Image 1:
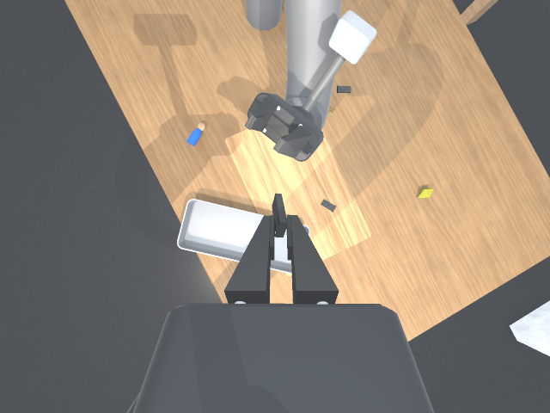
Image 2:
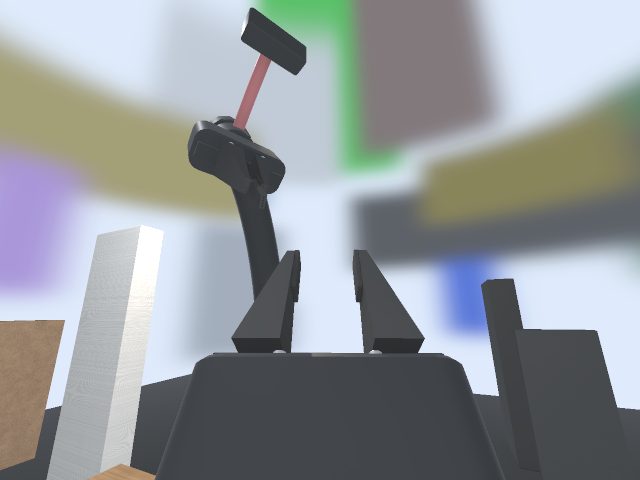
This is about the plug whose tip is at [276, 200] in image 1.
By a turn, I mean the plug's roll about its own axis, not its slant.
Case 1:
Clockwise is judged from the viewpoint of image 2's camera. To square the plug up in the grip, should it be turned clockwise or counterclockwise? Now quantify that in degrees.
13° clockwise
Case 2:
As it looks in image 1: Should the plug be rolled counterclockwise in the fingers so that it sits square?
yes
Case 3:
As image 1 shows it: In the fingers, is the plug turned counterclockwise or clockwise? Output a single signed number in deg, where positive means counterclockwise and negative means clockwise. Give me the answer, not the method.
-13
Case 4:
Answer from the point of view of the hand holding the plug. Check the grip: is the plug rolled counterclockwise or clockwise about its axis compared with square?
clockwise
